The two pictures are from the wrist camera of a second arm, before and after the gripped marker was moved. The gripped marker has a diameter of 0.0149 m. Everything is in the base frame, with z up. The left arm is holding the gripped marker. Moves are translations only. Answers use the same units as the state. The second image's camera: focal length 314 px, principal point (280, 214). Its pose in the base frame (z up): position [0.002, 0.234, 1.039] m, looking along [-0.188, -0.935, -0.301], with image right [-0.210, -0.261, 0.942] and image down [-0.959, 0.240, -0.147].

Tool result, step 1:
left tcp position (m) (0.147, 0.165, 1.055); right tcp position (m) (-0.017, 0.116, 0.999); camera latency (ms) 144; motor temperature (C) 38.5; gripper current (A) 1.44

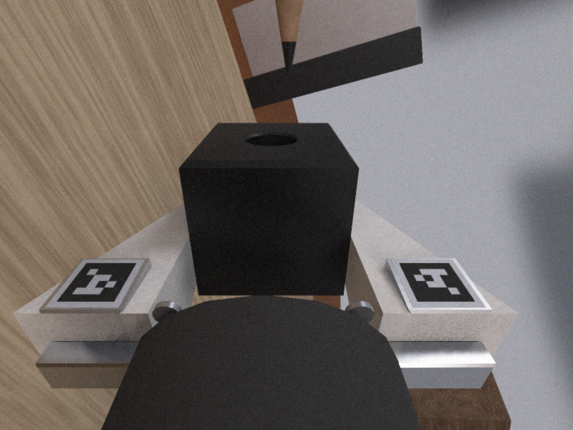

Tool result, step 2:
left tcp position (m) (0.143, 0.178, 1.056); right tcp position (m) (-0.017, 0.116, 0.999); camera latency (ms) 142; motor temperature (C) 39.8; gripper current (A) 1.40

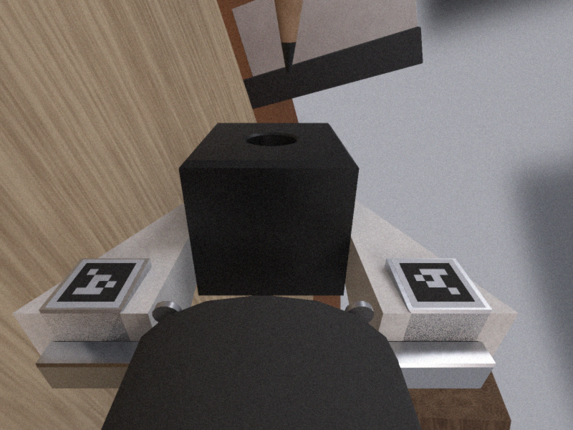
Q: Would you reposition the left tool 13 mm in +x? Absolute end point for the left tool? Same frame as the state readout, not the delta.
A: (0.156, 0.178, 1.056)

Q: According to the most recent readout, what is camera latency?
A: 142 ms
